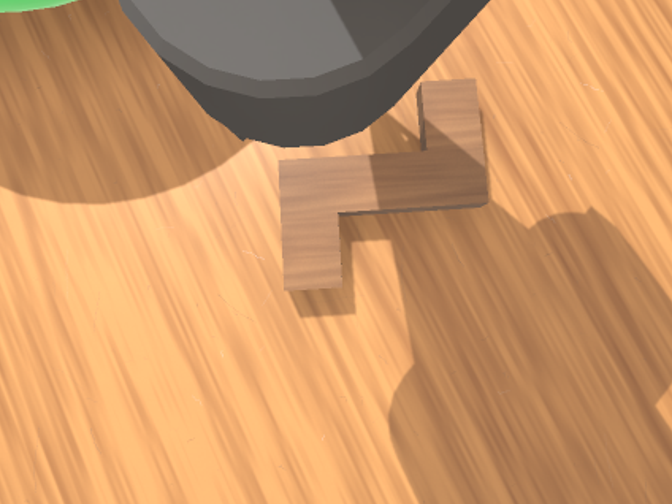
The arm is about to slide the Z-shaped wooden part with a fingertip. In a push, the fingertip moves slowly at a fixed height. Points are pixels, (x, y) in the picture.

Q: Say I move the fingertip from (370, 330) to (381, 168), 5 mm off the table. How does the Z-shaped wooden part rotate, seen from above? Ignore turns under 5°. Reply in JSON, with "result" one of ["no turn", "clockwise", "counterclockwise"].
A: {"result": "no turn"}
